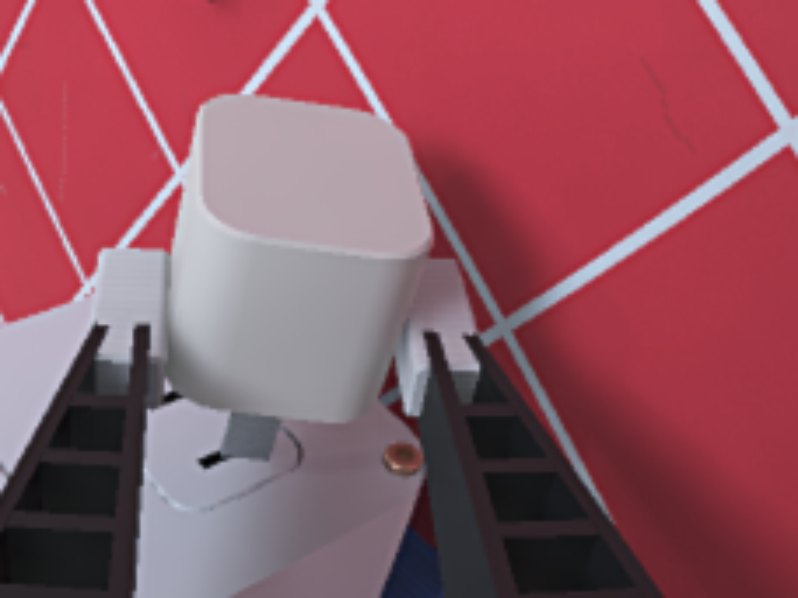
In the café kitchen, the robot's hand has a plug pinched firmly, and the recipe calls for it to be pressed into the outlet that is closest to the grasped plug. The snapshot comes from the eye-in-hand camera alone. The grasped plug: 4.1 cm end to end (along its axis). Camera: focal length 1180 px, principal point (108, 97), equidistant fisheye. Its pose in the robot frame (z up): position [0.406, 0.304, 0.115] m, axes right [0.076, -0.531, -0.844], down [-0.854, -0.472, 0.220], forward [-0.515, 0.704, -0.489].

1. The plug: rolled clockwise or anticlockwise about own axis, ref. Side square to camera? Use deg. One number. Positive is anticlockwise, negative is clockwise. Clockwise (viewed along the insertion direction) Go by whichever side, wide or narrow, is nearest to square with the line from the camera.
12
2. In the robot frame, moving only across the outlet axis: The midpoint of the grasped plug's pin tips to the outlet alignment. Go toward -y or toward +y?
+y
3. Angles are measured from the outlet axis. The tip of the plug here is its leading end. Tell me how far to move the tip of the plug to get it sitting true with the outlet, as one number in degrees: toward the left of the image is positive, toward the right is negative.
-3°
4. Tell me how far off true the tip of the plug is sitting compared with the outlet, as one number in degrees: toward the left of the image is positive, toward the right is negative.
3°
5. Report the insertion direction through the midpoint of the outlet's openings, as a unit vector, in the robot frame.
[-1.00, -0.02, 0.00]
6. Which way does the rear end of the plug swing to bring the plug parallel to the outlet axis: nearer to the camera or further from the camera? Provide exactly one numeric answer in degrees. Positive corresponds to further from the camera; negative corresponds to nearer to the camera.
-1
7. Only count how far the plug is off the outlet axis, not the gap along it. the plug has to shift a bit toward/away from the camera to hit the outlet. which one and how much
away, 1 mm
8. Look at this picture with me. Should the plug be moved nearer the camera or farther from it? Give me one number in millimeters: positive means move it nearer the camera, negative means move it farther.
-1 mm
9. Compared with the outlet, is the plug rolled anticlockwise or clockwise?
Clockwise
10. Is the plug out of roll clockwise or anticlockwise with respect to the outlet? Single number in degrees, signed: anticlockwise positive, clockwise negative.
-36
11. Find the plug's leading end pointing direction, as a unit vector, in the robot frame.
[-1.00, 0.01, 0.05]
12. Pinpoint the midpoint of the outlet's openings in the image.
(194, 426)
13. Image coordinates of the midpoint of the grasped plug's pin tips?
(243, 422)
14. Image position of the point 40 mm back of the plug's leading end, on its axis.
(309, 176)
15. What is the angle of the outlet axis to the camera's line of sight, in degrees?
45°
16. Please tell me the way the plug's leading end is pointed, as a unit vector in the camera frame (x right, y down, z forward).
[-0.12, 0.86, 0.50]
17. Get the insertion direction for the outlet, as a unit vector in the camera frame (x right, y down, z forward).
[-0.07, 0.86, 0.50]
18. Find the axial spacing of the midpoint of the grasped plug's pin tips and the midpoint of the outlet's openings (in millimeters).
4 mm
